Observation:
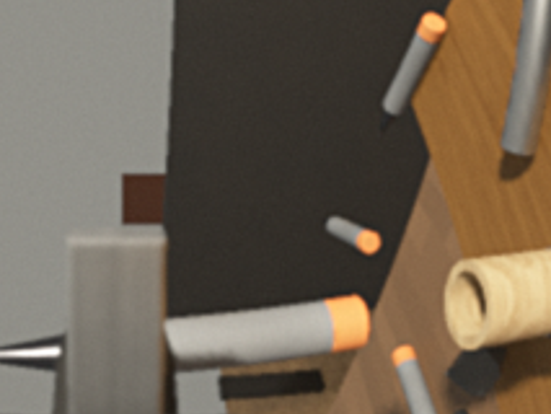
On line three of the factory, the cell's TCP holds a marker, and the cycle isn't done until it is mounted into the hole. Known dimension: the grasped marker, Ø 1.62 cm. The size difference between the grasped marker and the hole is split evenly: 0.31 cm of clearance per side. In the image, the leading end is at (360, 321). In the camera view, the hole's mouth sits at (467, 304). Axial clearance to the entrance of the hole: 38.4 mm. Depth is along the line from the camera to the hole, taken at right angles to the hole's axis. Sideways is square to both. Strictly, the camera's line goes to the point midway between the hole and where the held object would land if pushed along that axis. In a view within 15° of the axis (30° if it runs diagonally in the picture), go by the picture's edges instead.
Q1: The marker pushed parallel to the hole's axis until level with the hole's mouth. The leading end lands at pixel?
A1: (464, 309)
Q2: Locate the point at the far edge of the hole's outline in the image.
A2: (450, 307)
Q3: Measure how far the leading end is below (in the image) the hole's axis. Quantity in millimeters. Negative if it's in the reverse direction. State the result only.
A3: +1.2
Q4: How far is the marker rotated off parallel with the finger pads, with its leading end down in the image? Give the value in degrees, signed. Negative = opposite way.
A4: -4
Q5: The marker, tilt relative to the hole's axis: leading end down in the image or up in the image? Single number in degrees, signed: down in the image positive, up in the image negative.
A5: -4
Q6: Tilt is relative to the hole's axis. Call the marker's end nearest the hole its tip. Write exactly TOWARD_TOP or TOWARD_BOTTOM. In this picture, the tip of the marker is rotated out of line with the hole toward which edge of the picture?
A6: TOWARD_TOP
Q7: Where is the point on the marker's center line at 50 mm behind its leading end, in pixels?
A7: (200, 343)
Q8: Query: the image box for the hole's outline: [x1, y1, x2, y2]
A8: [450, 270, 486, 338]
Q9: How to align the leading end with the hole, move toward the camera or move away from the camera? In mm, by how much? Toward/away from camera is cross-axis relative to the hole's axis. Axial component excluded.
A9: Toward, 2.0 mm
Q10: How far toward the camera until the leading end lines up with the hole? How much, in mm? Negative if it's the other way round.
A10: +2.0
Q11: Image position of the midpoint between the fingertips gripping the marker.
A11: (115, 346)
